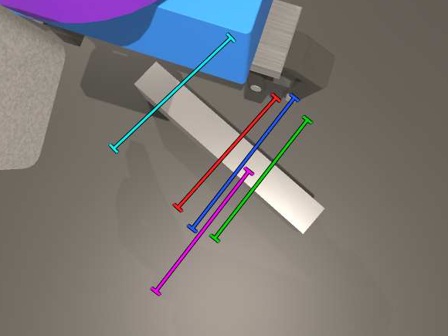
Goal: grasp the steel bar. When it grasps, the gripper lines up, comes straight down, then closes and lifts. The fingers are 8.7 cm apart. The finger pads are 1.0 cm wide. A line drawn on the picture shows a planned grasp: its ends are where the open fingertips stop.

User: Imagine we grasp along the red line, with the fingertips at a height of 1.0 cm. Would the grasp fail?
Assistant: No
